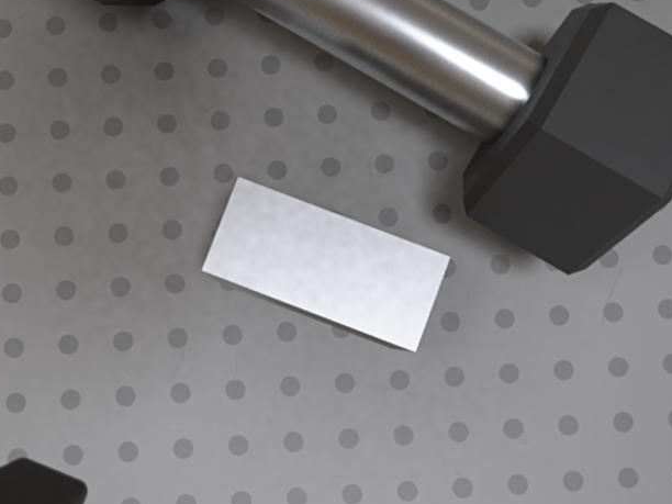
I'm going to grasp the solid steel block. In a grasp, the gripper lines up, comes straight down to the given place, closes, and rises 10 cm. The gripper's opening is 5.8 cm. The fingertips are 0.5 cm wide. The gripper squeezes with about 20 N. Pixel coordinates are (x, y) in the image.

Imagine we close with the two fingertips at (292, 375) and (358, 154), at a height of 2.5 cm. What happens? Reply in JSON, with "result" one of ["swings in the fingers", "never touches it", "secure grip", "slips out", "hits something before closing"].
{"result": "secure grip"}
